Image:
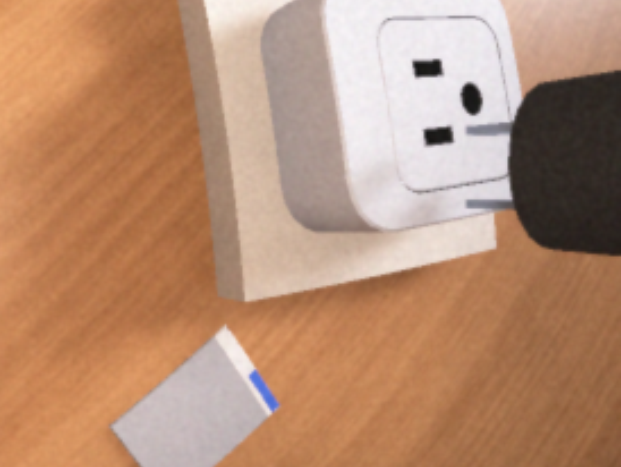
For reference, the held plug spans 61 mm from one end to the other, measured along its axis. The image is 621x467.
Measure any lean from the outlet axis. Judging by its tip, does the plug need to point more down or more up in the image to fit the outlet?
down
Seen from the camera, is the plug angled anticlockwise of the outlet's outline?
No
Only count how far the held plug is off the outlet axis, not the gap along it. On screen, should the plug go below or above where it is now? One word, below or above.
above
